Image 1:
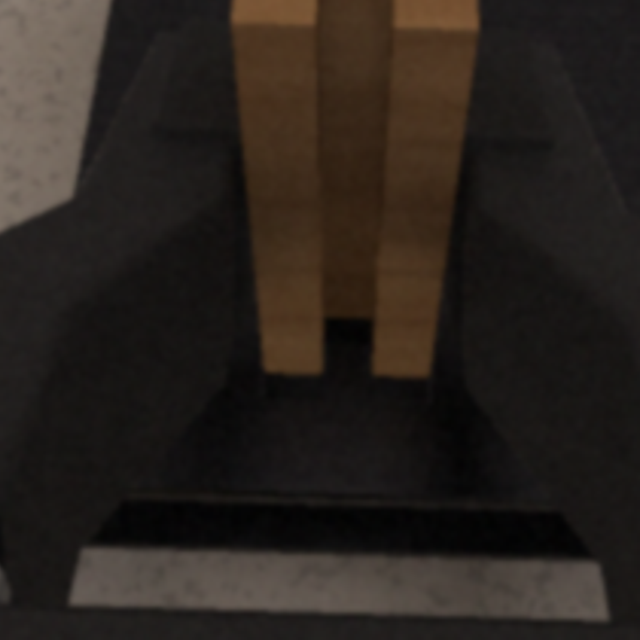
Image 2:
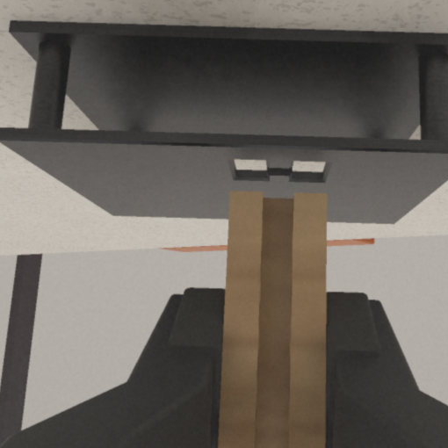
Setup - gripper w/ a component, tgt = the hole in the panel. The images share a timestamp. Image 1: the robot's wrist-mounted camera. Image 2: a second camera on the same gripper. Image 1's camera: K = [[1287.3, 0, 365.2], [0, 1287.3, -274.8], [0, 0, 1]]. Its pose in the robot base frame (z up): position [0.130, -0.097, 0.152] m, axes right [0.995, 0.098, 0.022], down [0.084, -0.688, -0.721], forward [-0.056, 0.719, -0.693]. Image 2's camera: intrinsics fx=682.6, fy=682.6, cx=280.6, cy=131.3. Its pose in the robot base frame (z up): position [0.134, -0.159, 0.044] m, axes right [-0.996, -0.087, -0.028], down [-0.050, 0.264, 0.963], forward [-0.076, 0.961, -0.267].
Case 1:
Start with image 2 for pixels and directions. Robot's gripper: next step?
It's lined up and straight, so slide it straight in.
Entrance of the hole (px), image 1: (347, 312)
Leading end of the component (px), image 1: (349, 291)
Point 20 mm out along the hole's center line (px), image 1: (350, 222)
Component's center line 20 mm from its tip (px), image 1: (351, 197)
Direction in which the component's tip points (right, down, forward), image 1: [-0.02, 0.72, 0.70]
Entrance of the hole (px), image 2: (279, 171)
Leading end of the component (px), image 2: (278, 200)
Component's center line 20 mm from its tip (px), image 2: (274, 323)
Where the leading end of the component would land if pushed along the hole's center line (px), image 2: (279, 171)
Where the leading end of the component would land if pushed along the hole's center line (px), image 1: (348, 312)
